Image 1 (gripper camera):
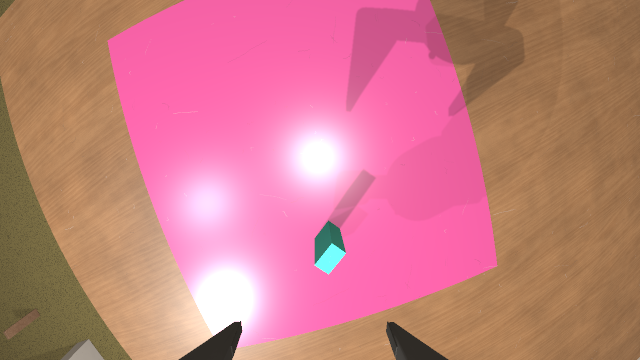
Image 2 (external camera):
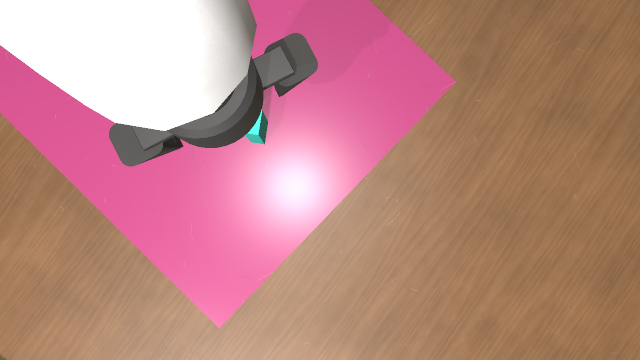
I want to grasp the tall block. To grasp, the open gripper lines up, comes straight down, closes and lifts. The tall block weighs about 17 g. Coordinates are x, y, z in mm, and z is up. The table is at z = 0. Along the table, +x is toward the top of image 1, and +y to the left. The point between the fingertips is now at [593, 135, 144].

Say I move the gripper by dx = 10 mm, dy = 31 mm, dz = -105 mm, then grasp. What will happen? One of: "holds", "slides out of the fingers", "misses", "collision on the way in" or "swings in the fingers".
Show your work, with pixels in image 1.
Open fingertips: [231, 242] and [323, 244]
Their height above the table: 40 mm
Way in: a finger hits the tall block at [324, 258].
Answer: collision on the way in
